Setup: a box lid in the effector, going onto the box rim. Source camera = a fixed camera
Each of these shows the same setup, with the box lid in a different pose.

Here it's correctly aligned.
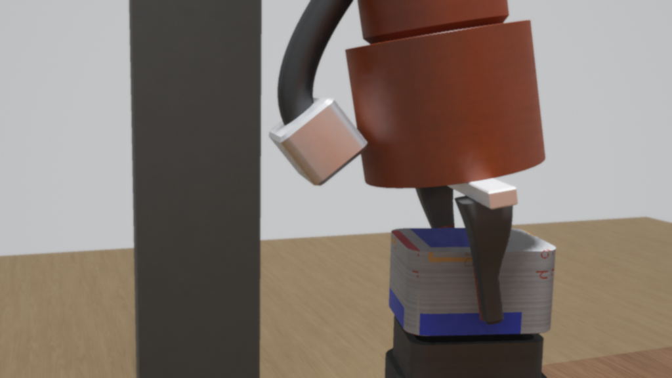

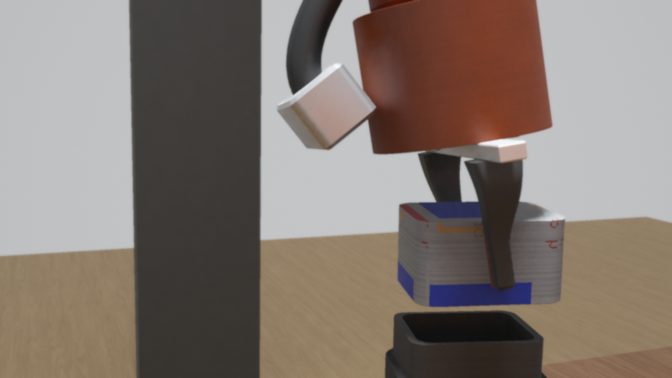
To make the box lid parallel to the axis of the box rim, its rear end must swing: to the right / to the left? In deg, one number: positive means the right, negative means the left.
1
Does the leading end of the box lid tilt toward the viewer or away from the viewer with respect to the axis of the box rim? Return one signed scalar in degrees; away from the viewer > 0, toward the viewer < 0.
0
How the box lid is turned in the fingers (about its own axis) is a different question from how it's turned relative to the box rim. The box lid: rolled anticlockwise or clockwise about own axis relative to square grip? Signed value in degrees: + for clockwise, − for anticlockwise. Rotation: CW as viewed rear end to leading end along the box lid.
0
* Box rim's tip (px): [465, 326]
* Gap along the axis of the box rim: 1.60 cm

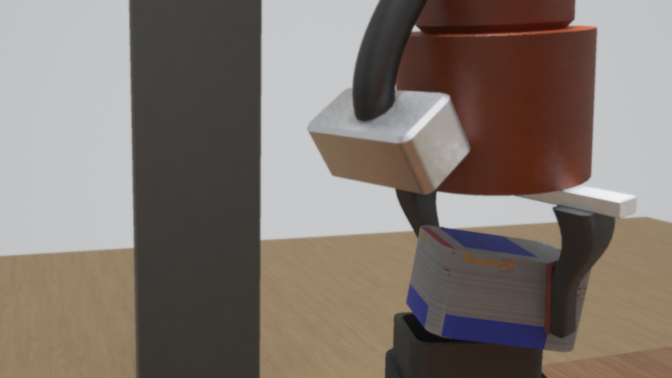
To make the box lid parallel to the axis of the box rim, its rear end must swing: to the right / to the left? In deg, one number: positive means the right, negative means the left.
-8
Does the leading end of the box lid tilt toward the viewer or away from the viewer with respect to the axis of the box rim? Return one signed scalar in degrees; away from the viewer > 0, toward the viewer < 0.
-2
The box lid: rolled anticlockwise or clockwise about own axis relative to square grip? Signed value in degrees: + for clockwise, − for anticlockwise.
30
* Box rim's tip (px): [465, 326]
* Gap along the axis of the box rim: 0.47 cm

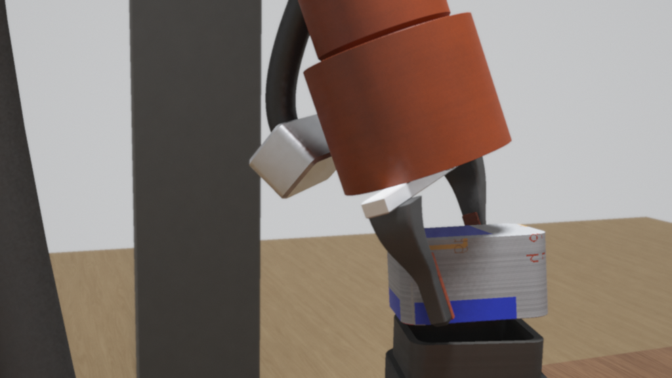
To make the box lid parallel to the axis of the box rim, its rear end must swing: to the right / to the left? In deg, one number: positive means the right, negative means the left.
5
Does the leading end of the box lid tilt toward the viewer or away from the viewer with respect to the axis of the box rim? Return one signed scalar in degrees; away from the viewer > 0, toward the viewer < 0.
-5
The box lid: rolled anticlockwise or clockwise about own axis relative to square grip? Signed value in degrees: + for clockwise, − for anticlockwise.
-32
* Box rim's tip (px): [465, 326]
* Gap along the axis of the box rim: 0.62 cm
